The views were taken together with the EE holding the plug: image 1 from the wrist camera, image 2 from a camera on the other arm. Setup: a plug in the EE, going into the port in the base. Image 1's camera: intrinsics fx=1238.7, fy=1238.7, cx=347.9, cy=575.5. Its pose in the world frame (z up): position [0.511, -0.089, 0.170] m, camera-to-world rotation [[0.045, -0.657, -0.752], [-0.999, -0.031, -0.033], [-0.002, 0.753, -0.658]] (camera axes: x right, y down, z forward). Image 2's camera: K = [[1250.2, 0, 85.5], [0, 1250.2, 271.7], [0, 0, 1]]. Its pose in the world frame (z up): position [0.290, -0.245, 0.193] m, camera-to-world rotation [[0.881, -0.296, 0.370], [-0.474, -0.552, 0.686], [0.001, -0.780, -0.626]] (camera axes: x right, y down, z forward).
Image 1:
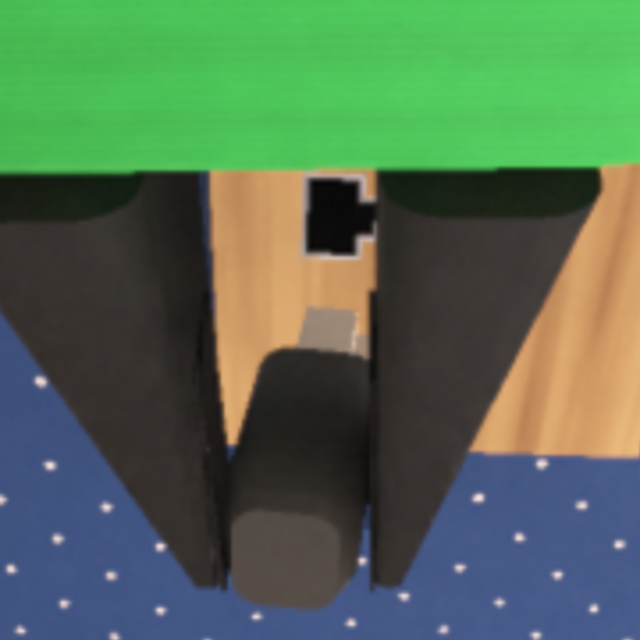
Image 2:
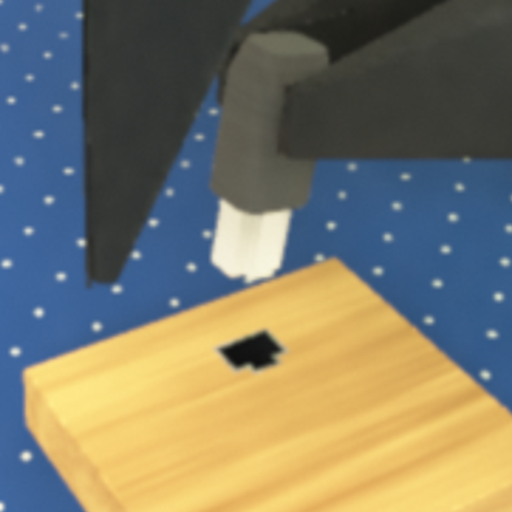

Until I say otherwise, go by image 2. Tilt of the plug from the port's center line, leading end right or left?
Left
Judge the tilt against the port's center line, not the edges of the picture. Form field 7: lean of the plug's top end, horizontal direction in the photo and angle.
Right, 4°
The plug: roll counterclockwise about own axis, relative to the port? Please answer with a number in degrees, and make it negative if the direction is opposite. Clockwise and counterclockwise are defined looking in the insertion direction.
0
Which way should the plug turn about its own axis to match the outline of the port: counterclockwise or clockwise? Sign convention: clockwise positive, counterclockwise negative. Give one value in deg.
0
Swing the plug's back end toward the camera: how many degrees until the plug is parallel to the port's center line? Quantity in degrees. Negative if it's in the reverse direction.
+10
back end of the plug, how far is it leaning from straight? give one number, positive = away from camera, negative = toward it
+10°
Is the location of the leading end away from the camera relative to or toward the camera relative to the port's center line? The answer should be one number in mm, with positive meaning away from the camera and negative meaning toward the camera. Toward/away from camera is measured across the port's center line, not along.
-2.5
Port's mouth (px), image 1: (332, 217)
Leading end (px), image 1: (330, 347)
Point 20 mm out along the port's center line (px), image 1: (331, 303)
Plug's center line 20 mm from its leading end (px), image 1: (313, 429)
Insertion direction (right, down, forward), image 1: [0.00, -0.75, 0.66]
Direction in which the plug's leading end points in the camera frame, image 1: [0.09, -0.63, 0.77]
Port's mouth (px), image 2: (250, 350)
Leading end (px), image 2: (245, 265)
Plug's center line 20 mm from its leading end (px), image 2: (262, 172)
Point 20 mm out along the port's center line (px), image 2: (259, 275)
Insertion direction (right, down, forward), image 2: [0.00, 0.78, 0.63]
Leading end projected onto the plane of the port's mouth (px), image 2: (235, 356)
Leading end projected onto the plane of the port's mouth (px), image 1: (332, 241)
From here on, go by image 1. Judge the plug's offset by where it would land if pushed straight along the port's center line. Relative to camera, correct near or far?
Near
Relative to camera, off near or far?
Far
